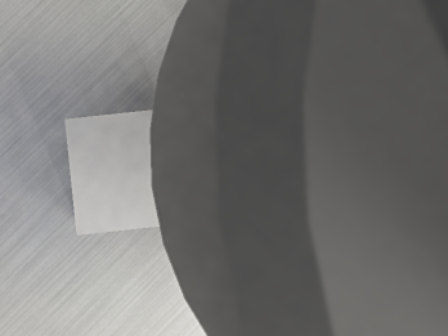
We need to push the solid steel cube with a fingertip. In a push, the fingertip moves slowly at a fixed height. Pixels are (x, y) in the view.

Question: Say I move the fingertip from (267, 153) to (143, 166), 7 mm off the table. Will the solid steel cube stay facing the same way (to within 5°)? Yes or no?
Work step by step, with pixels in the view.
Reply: In the view, it goes mostly left.
The center of mass is at (125, 169).
The push's line passes through the center of mass.
Pushing left, through the center of mass, slides it with almost no turn.
Answer: Yes
